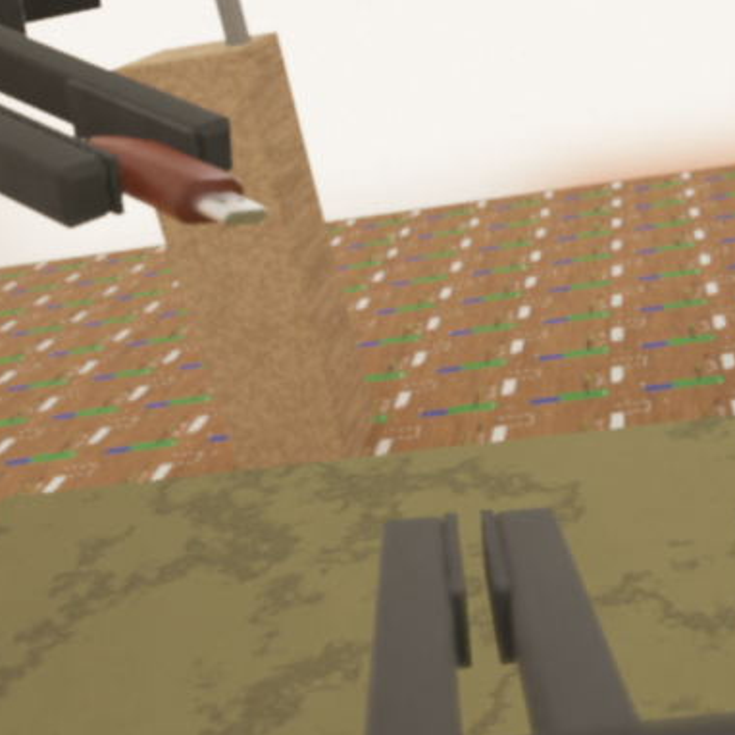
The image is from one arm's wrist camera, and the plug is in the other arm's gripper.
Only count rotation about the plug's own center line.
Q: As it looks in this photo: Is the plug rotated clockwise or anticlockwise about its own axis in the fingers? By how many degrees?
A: clockwise, 14 degrees

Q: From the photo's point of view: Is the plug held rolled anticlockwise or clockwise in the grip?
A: clockwise
